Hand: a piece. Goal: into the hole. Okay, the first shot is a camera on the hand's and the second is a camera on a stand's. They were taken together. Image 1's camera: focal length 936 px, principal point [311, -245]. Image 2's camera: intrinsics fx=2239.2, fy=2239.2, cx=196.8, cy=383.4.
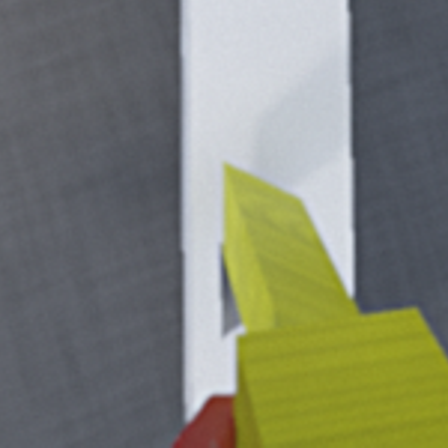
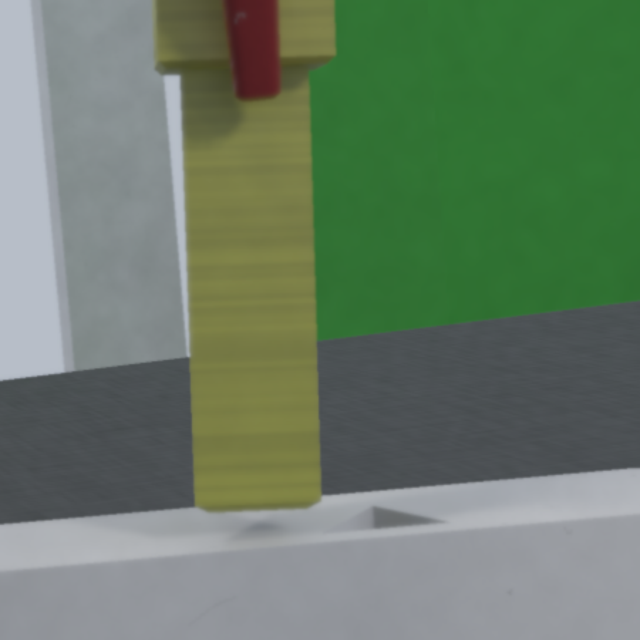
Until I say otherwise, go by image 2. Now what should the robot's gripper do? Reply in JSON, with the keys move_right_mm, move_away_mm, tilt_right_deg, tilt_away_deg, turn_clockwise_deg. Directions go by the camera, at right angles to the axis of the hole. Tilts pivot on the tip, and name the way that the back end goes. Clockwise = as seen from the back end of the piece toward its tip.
{"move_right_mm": 17.8, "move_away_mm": 1.4, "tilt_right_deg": -3, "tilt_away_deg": -3, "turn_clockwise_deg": 0}
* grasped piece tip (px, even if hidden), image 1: [248, 201]
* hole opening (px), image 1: [247, 288]
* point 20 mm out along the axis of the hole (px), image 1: [260, 343]
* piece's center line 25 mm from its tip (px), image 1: [272, 266]
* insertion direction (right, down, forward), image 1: [-0.18, 0.08, 0.98]
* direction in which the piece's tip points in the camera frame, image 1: [-0.23, 0.03, 0.97]
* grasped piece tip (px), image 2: [256, 506]
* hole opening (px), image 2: [381, 520]
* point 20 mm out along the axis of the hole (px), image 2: [371, 382]
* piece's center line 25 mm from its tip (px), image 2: [250, 332]
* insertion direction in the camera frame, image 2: [0.08, 0.99, 0.15]
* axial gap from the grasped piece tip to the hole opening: 3.6 mm
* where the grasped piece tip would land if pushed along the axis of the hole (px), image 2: [258, 531]
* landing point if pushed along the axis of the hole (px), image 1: [246, 194]
